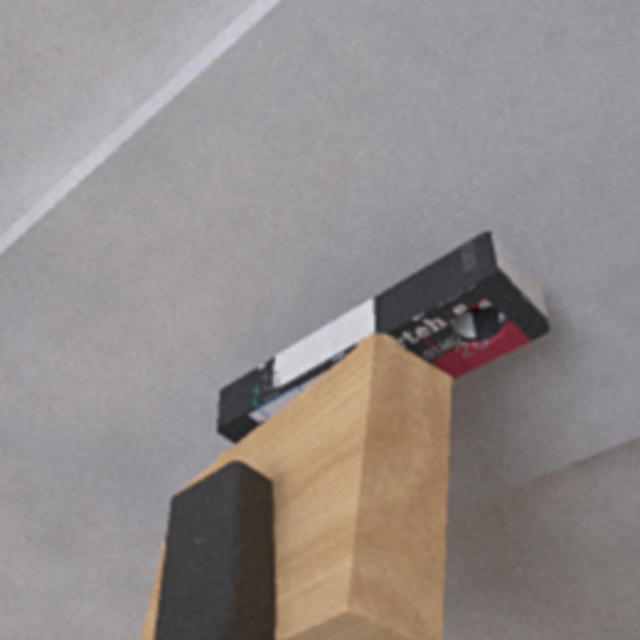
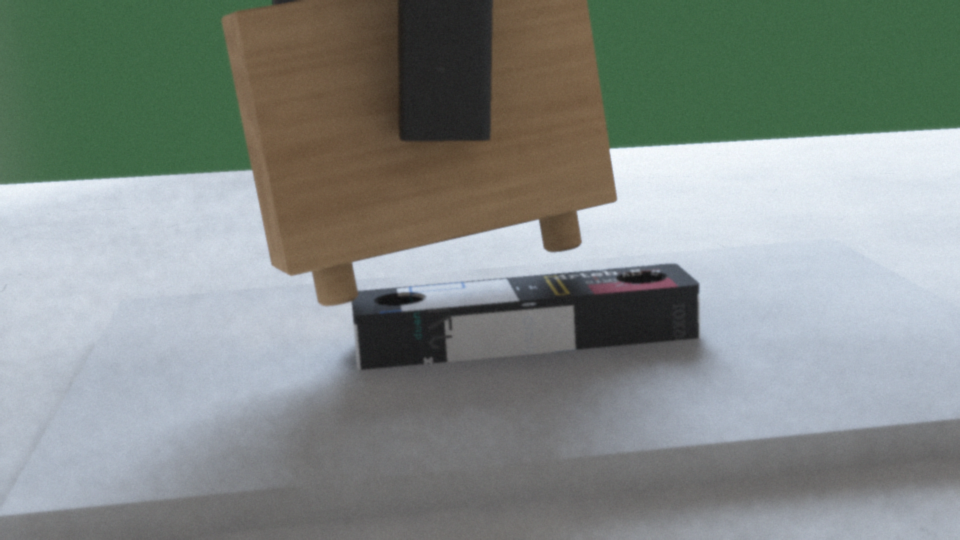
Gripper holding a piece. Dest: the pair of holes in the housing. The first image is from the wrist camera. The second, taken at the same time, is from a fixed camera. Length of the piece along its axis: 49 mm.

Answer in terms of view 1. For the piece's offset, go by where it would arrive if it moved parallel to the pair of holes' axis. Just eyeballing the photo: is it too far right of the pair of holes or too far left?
It's too far left.

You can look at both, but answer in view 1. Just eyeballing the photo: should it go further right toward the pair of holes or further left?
It should go further right.

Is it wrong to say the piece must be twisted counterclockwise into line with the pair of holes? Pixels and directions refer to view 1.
Yes

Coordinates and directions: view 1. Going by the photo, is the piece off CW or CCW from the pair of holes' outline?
It's off 14° CCW.

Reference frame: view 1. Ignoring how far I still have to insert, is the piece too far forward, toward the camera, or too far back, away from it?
It's too far back.

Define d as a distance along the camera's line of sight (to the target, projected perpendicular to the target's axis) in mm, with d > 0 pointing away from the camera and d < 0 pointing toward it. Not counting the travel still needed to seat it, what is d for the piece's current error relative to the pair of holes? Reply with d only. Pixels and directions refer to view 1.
3

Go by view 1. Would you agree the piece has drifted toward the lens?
No

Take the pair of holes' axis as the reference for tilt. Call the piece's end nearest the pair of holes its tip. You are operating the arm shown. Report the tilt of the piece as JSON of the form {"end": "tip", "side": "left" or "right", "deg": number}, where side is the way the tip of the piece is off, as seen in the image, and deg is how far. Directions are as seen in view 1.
{"end": "tip", "side": "right", "deg": 7}

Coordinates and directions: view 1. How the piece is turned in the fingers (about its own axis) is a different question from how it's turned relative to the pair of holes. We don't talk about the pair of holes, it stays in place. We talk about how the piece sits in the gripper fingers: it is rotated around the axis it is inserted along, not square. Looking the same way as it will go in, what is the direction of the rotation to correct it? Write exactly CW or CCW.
CW

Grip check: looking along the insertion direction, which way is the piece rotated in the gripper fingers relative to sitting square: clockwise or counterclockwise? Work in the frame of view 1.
Counterclockwise

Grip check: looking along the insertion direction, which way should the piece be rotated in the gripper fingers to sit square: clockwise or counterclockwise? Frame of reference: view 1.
Clockwise
